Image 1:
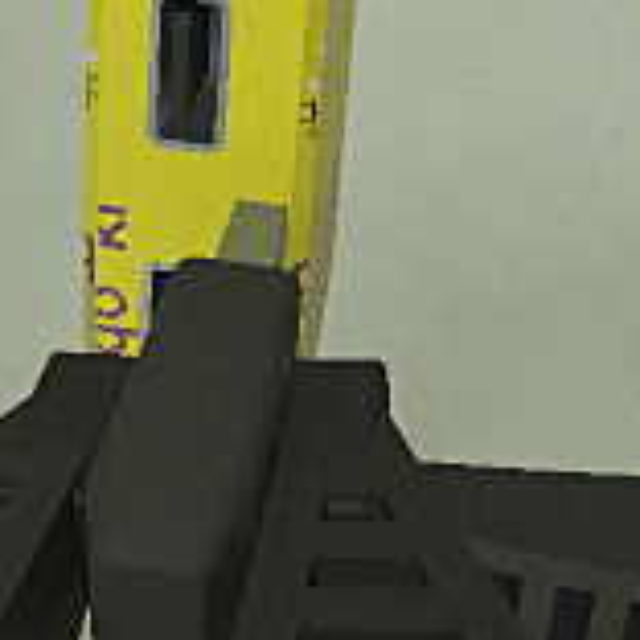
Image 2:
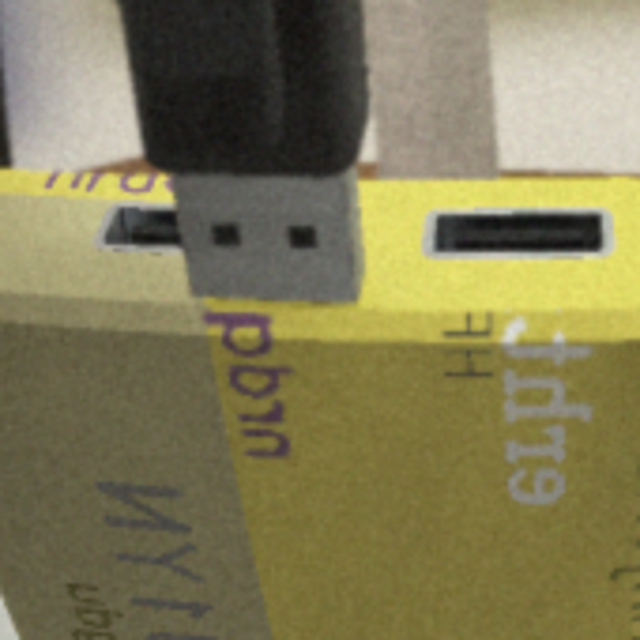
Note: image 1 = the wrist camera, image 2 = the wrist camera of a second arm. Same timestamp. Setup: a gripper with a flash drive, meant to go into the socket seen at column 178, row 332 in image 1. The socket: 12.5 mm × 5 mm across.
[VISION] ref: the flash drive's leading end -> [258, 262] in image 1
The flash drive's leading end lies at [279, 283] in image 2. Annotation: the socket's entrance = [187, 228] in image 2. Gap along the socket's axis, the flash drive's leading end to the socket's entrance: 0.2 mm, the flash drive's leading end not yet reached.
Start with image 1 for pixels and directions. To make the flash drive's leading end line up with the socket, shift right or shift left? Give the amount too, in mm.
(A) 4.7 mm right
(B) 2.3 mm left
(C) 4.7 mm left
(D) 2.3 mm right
C

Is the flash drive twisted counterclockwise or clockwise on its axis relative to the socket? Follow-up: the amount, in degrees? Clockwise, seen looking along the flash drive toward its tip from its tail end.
clockwise, 1°

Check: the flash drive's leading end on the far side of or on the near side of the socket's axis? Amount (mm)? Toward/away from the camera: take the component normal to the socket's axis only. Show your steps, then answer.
Image 1: tip at [258, 262], socket at [178, 332]
Image 2: tip at [279, 283], socket at [187, 228]
Let g be the gap along the axis, d the offset away from image 1's camera, and s the offset to the right in image 1
s ≈ 4.7 mm
In image 1 it looks -8.0 mm out along the axis: 0.56 g + 0.83 d - 0.03 s = -8.0
In image 2 it looks -4.9 mm out along the axis: 0.83 g + 0.29 d - 0.48 s = -4.9
Solving: g = 0.2 mm, d = -9.6 mm
Answer: near side, 9.6 mm

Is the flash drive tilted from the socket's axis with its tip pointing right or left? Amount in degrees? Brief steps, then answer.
Tip at [258, 262]
30 mm back along its center line: [192, 475]
If it were straight, that would be at [198, 476]
The difference has a component of 6.3 px left
At about 15.03 px/mm, that's 6.3 / 15.03 = 0.4 mm
Its tail end leans asin(0.4 / 30) = 1° that way, so its tip points right
Answer: right, 1°

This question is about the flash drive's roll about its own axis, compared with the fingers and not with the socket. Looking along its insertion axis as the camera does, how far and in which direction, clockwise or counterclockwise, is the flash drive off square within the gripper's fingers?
It's 8° clockwise off square in the fingers.

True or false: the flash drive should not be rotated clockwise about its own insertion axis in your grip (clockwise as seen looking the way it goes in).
True
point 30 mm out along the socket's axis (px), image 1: [103, 550]
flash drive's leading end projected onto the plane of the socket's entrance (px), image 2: [279, 285]
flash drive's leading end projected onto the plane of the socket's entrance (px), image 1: [258, 261]
